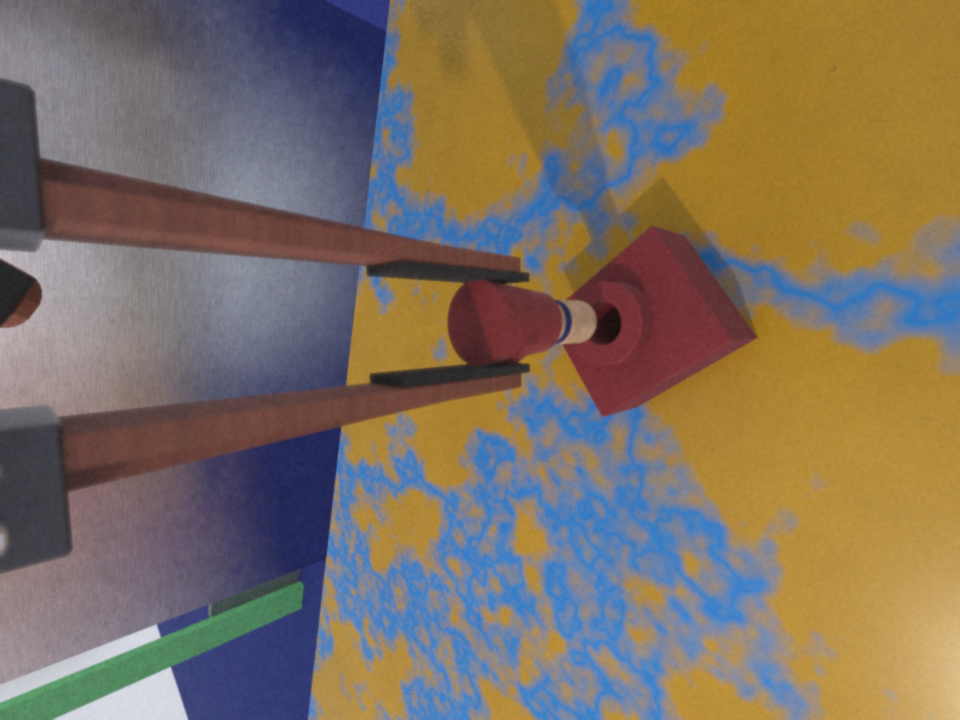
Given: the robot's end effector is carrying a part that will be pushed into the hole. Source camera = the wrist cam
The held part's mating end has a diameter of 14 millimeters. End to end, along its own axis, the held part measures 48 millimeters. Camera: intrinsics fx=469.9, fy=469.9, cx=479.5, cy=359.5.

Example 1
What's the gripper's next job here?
Move the part 0.7 mm down in the image and 2.8 mm toward the camera. Then slide it straight in.
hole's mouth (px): (601, 323)
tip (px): (579, 321)
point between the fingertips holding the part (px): (511, 323)
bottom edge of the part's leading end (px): (579, 341)
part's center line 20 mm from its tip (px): (542, 322)
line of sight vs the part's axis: 33°
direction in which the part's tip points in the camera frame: [0.71, -0.06, 0.70]
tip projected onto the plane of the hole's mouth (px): (594, 321)
